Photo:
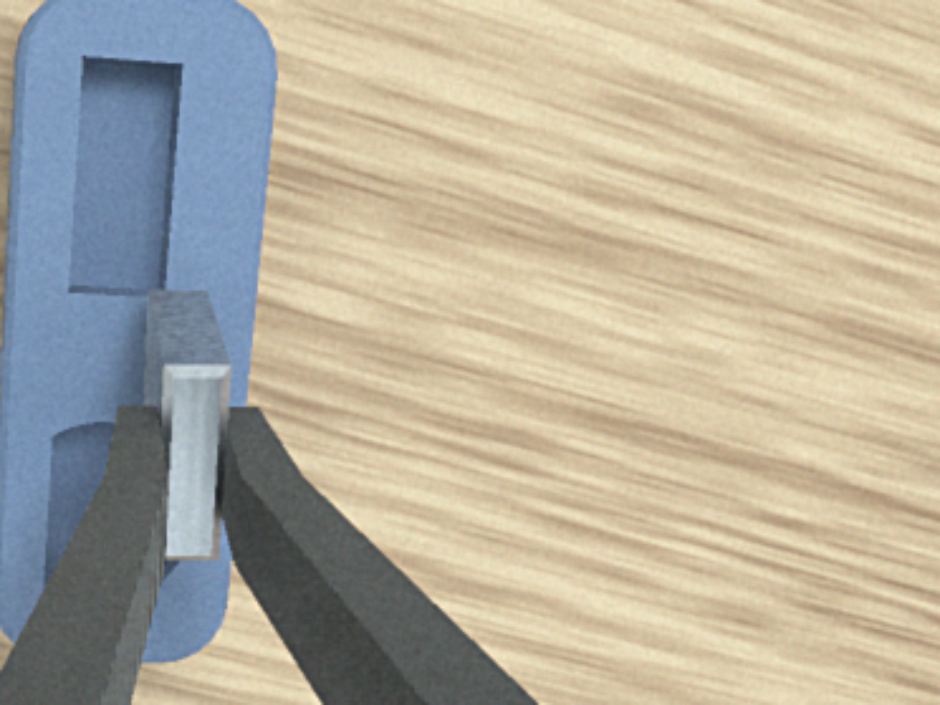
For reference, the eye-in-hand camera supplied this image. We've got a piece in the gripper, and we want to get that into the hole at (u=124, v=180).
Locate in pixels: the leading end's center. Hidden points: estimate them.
[172, 377]
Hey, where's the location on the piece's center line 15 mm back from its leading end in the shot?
[183, 426]
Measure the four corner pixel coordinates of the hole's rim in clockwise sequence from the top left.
[82, 55], [182, 63], [164, 298], [68, 292]
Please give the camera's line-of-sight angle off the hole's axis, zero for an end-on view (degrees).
6.6
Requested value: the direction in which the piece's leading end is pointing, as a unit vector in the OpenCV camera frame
[-0.06, -0.45, 0.89]
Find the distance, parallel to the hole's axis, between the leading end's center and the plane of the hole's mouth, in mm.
Can't tell exactly when looking along the axis: probably 0 to 7 mm. A side view would settle it.
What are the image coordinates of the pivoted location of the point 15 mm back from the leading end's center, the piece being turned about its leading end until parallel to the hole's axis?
[189, 404]
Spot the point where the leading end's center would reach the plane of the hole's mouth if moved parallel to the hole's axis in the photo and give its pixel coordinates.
[170, 374]
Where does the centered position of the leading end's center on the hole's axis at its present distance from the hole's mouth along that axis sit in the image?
[126, 181]
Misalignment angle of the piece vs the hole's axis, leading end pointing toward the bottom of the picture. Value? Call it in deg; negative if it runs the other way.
-9.3
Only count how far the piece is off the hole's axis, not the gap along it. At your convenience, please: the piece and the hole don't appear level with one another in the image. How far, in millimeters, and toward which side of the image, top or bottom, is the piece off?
Toward the bottom, 22.0 mm
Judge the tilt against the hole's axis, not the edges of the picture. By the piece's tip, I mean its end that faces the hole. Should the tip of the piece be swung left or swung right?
It should be swung left.
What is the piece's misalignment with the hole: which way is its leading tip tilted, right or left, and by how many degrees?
Right, 2.2 degrees
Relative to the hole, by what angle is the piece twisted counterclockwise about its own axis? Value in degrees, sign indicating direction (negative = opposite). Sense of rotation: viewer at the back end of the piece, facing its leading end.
3.0
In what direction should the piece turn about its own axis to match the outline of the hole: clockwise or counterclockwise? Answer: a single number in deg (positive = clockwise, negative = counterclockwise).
3.0
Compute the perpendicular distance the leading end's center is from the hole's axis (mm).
22.6
